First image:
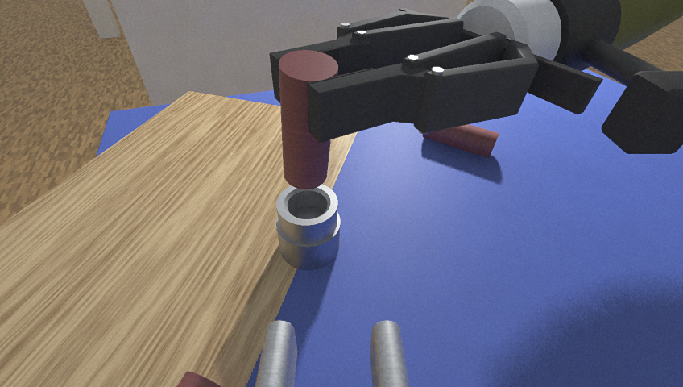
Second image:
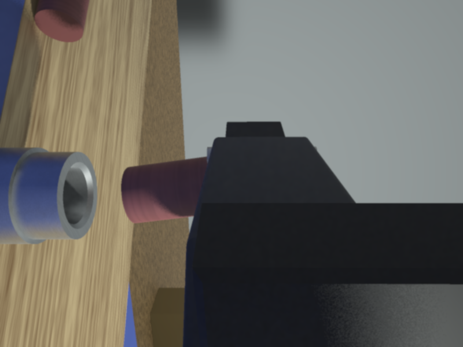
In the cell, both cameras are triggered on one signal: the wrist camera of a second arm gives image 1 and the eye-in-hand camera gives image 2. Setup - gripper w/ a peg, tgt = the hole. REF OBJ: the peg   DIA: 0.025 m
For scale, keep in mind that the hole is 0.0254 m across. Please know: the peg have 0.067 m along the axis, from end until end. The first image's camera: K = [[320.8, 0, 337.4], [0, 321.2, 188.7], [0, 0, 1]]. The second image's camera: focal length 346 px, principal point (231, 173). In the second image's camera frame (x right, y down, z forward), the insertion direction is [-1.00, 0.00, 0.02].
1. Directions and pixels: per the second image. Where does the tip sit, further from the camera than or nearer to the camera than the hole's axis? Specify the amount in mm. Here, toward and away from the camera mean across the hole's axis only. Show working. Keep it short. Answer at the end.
The second image: tip at (133, 194), hole at (79, 195)
The first image: tip at (305, 173), hole at (307, 202)
Let g be the gap along the axis, d the offset away from the second image's camera, and s the offset downward in the second image
s ≈ -0.1 mm
In the second image it looks 21.6 mm out along the axis: 0.91 g + 0.42 d = 21.6
In the first image it looks -0.1 mm across the axis (right is positive): -0.99 d + 0.16 s = -0.1
Solving: g = 23.7 mm, d = 0.1 mm
Answer: further, 0.1 mm
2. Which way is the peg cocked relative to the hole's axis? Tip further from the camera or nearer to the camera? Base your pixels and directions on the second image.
further
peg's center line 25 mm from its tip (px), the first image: (306, 140)
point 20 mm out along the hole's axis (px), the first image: (305, 177)
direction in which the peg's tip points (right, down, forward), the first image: [-0.10, 0.64, 0.76]
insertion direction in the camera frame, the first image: [-0.02, 0.74, 0.68]
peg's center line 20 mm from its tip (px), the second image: (177, 189)
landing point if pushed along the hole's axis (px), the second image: (79, 195)
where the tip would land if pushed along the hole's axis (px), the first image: (307, 202)
